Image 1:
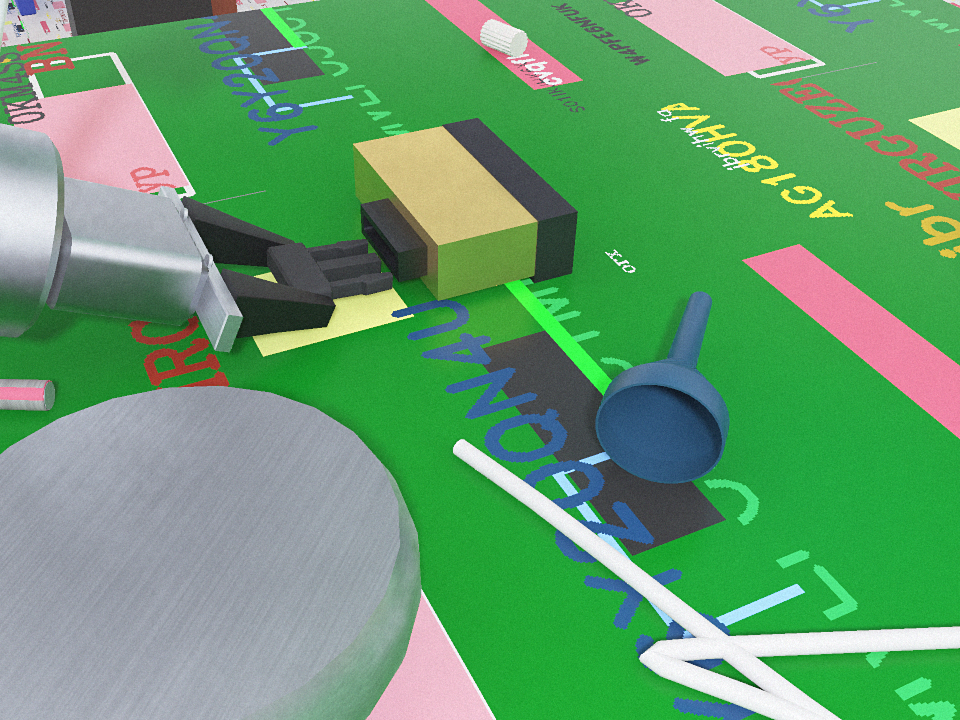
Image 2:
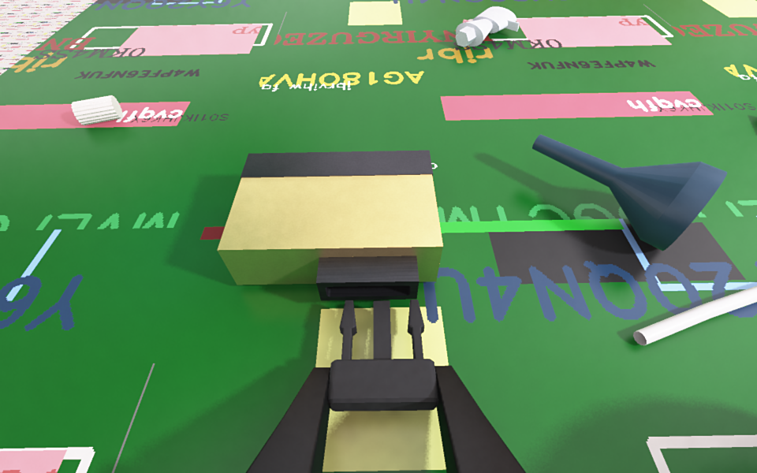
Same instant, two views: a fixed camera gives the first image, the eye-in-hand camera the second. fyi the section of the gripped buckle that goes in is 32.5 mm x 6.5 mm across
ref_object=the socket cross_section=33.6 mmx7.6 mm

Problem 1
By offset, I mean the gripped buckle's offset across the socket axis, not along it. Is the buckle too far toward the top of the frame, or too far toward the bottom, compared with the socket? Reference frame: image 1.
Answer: Too far toward the bottom
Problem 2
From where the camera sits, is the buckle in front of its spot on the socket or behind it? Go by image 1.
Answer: in front
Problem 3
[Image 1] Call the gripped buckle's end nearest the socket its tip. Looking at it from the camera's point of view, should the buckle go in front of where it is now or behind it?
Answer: behind
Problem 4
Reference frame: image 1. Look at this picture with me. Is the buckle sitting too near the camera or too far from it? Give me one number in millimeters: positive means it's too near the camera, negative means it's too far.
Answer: +0.9 mm
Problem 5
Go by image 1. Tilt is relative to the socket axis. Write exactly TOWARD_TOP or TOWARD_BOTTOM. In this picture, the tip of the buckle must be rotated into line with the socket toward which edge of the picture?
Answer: TOWARD_TOP
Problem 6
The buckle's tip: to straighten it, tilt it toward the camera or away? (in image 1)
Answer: Toward, by 3°.
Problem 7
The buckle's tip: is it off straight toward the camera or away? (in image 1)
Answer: Away, by 3°.
